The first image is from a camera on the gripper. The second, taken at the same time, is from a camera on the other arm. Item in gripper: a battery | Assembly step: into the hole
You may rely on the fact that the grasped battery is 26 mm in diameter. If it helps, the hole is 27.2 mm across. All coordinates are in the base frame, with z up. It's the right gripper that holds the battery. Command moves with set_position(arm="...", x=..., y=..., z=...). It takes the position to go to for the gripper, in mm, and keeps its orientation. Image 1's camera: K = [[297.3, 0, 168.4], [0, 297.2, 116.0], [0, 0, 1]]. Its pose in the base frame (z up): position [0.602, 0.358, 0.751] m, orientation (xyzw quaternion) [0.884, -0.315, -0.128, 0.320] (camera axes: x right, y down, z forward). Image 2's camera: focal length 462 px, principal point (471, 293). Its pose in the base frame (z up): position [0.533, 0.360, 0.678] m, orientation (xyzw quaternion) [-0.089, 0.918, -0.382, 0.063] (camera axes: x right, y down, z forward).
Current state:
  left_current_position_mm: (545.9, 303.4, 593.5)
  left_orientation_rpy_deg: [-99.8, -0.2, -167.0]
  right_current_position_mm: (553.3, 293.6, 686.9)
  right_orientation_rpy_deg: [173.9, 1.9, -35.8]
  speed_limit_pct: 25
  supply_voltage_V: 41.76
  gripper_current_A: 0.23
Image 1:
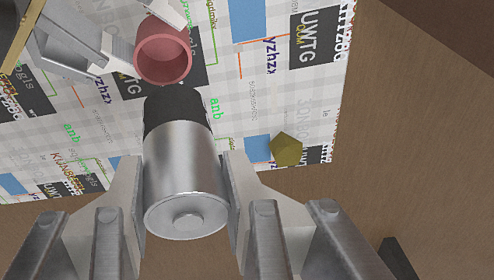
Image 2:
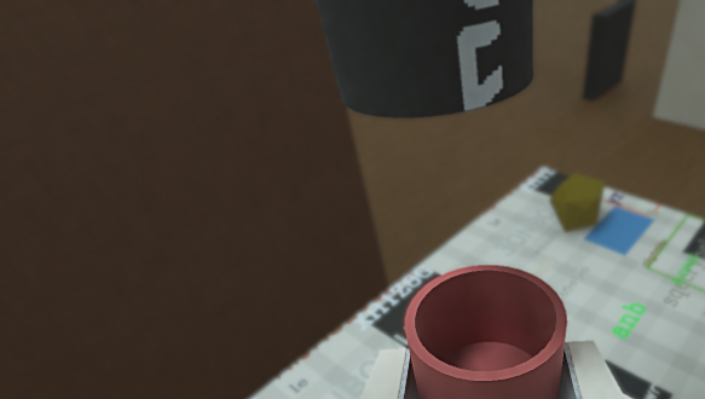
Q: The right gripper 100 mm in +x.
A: set_position(arm="right", x=653.3, y=293.6, z=686.9)
